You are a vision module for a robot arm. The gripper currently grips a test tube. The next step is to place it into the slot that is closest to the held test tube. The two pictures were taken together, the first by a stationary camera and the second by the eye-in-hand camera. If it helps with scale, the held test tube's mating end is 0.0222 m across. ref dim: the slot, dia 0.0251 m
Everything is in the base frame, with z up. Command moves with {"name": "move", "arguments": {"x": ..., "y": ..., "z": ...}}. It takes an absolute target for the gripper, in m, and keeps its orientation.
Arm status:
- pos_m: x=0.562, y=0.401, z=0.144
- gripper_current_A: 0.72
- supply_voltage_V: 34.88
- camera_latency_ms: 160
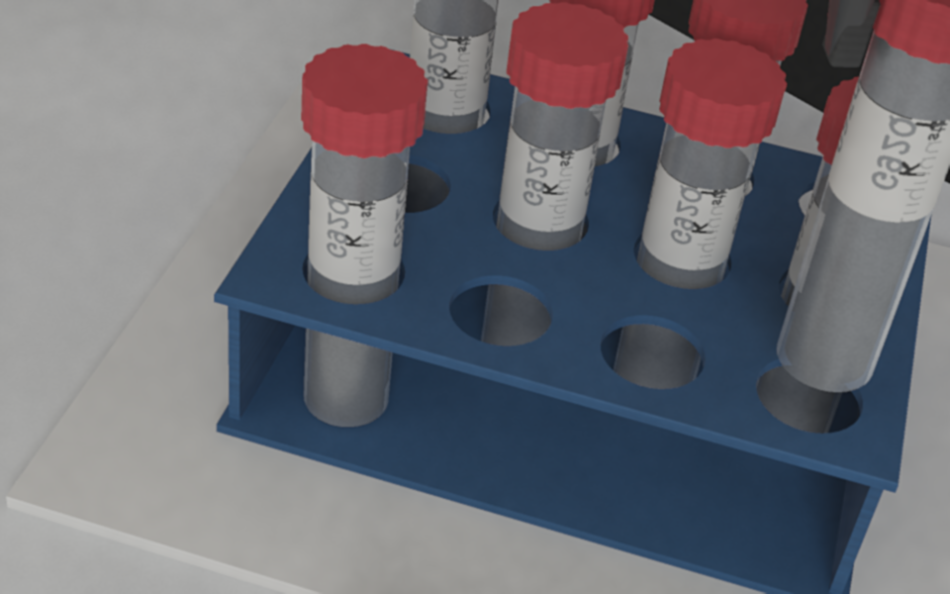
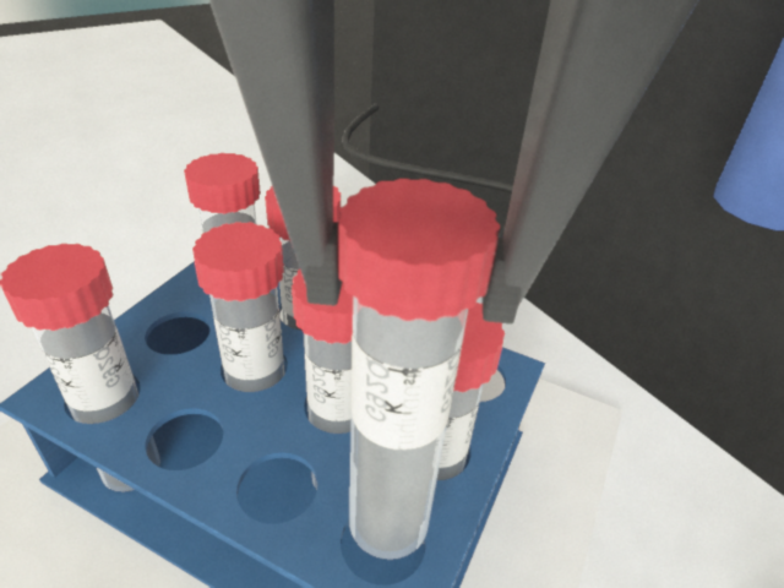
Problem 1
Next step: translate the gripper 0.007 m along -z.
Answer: {"name": "move", "arguments": {"x": 0.562, "y": 0.401, "z": 0.137}}
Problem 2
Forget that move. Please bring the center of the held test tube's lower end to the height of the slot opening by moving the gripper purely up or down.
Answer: {"name": "move", "arguments": {"x": 0.562, "y": 0.401, "z": 0.134}}
